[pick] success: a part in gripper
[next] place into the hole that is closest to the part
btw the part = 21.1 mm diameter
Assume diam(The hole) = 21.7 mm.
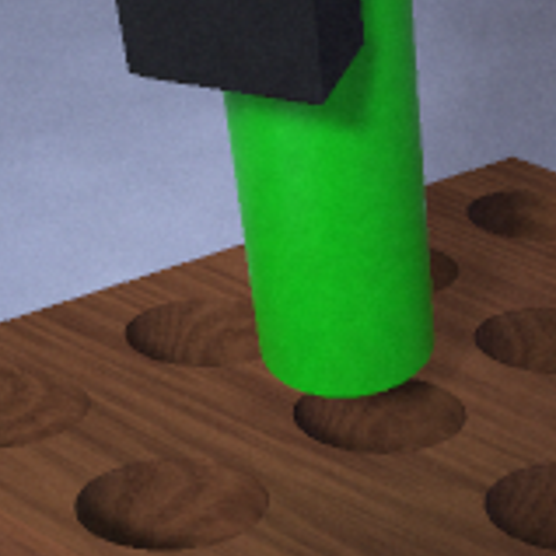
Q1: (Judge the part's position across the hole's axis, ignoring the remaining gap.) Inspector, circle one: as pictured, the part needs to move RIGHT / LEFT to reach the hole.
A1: Right

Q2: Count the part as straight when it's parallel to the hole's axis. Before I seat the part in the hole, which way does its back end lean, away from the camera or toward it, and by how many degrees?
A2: Toward the camera, by 13 degrees.

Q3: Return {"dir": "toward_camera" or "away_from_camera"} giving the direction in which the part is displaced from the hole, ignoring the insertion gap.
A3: {"dir": "toward_camera"}

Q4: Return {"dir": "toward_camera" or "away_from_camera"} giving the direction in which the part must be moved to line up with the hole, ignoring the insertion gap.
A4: {"dir": "away_from_camera"}

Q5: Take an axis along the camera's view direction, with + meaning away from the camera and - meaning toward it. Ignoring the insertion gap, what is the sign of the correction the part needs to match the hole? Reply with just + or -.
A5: +

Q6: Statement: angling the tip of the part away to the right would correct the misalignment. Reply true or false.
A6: false

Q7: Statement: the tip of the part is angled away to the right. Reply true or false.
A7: true

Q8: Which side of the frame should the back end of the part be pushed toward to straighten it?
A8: Right
